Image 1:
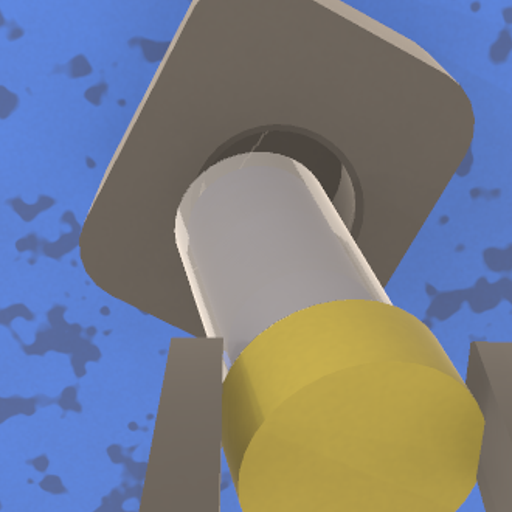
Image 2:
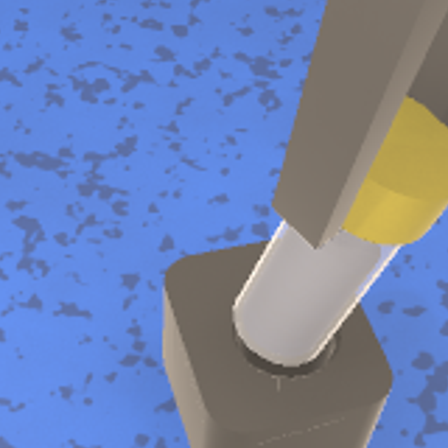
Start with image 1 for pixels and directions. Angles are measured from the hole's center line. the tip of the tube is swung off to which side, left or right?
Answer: left
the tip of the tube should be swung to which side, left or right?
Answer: right
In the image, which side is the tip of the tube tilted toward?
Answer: Left
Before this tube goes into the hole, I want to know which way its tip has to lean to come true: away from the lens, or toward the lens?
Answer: Away from the lens
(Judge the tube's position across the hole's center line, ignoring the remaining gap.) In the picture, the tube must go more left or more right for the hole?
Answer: More right
